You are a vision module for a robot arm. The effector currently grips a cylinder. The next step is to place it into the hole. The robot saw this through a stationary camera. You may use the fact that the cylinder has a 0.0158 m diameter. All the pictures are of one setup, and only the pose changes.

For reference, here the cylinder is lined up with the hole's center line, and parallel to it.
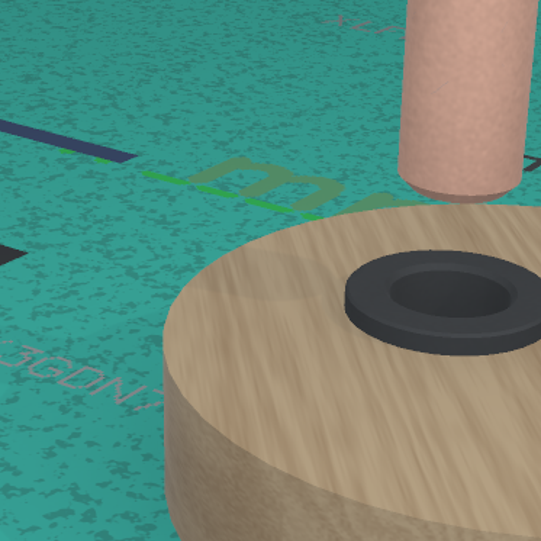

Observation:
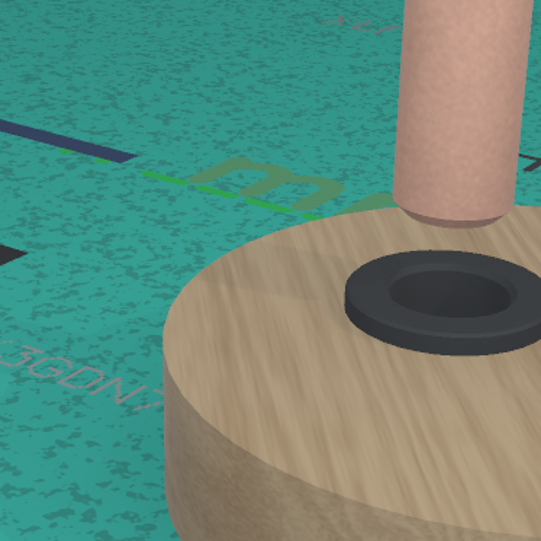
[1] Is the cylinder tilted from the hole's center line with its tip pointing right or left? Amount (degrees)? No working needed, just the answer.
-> 0 degrees
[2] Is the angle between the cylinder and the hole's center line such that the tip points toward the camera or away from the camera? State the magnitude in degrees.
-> Toward, 2 degrees
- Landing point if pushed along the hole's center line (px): [446, 281]

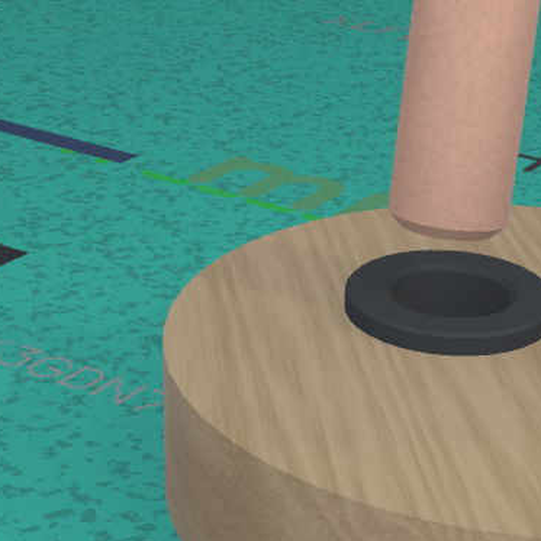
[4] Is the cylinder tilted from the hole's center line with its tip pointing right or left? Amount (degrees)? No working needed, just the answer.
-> Left, 3 degrees
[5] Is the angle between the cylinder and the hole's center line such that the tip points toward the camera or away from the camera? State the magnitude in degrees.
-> Toward, 9 degrees
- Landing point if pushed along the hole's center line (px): [442, 283]

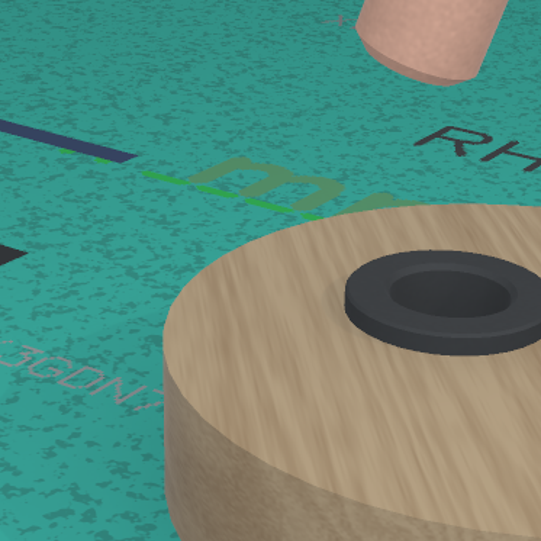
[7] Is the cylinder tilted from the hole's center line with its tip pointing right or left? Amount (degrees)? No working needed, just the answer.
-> Left, 18 degrees
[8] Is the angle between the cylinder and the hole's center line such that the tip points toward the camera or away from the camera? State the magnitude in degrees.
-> Away, 3 degrees
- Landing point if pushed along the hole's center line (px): [397, 295]

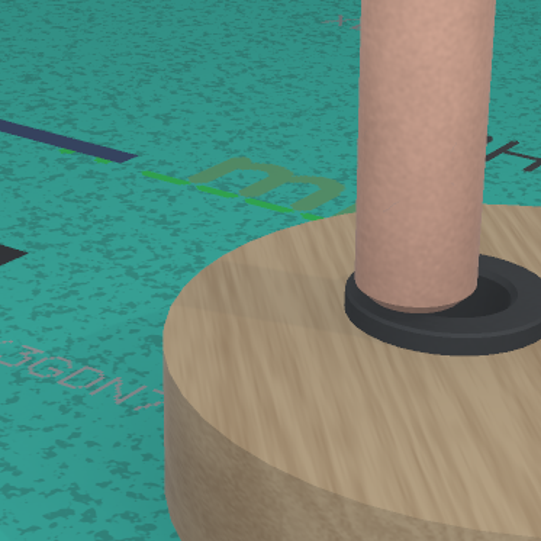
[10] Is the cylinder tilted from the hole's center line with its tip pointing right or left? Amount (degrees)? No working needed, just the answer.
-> Right, 1 degree
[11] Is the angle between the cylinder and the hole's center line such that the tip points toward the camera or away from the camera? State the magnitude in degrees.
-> Away, 3 degrees
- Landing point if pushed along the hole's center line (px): [415, 299]

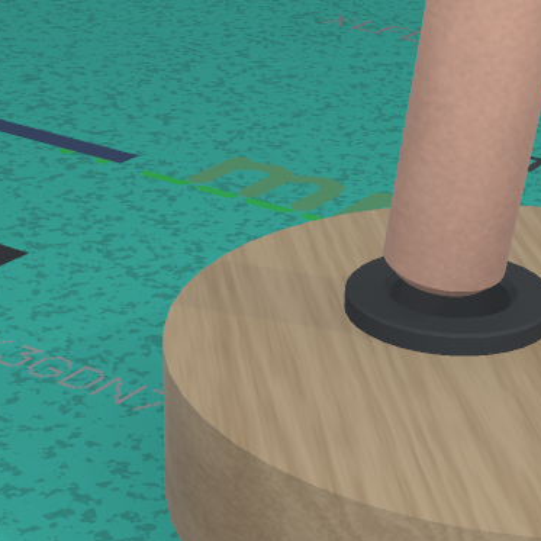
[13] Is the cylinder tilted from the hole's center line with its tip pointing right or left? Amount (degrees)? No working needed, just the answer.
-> Left, 6 degrees
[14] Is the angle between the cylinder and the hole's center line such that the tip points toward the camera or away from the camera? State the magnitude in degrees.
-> Away, 6 degrees
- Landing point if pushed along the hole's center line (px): [439, 301]

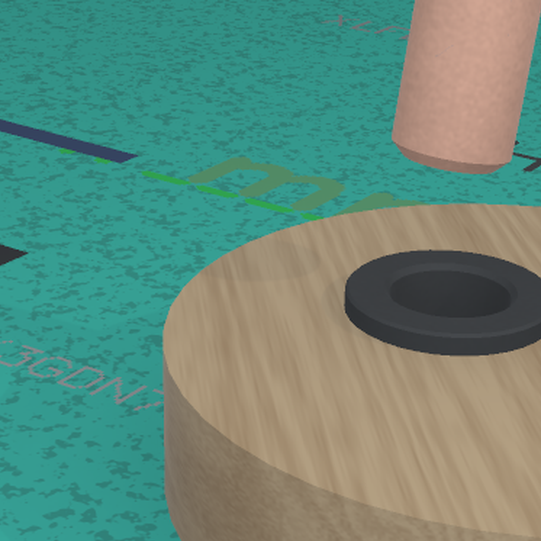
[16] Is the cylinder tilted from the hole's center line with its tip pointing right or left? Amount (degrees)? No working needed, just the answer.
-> Left, 6 degrees
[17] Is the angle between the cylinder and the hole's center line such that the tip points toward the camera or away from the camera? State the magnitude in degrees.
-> Toward, 7 degrees
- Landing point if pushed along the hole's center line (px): [440, 275]

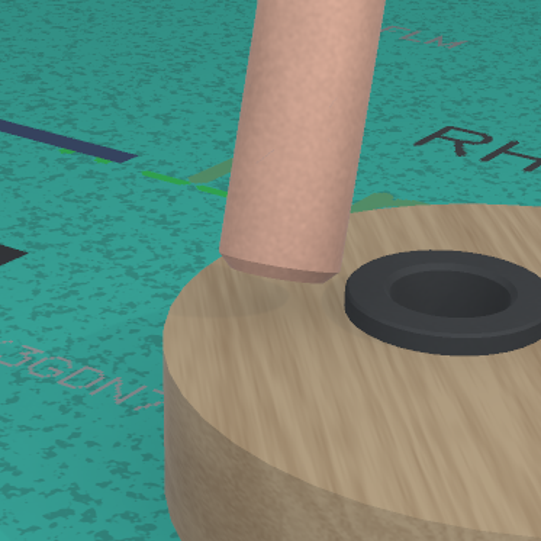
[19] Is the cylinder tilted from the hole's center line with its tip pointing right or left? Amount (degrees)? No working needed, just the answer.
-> Left, 7 degrees
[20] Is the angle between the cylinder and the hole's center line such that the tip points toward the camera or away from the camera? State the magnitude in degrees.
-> Toward, 18 degrees
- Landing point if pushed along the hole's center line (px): [277, 290]
